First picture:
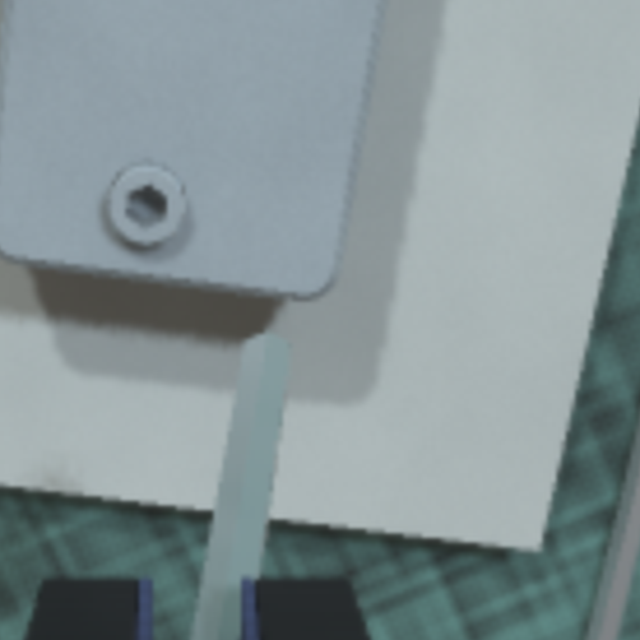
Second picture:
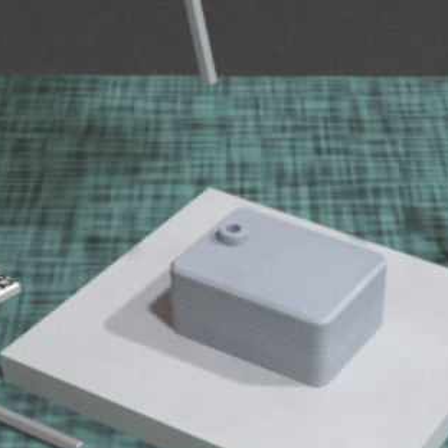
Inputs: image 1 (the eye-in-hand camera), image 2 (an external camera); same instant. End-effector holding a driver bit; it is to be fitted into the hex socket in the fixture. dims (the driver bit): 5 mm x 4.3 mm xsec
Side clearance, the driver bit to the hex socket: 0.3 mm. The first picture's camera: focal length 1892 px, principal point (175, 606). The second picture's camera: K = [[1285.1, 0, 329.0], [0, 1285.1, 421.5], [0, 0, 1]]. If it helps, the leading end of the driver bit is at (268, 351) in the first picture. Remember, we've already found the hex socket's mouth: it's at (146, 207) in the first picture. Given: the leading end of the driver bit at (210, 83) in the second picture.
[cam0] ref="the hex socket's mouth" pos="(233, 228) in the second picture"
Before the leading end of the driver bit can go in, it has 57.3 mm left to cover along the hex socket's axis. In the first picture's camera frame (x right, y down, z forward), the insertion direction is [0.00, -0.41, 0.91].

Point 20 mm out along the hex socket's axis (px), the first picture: (144, 246)
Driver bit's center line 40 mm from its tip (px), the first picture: (223, 627)
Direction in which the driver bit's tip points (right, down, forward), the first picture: [0.12, -0.64, 0.76]
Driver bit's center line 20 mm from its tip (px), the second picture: (195, 14)
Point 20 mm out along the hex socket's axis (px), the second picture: (232, 175)
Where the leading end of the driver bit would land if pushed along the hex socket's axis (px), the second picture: (214, 245)
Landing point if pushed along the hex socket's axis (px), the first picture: (245, 215)
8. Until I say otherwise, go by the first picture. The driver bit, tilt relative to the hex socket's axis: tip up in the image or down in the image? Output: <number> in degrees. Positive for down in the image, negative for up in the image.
-16
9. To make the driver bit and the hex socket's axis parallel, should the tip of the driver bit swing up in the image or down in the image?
Down
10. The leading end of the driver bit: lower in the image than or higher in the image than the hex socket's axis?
Lower
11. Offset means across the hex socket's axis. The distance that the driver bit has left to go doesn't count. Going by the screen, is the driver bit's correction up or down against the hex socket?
The correction is up on the screen.
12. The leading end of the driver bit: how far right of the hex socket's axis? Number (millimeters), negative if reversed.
12.0
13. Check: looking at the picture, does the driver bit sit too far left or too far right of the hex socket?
Too far right
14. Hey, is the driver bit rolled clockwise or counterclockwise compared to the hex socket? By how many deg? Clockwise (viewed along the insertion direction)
Counterclockwise, 8°
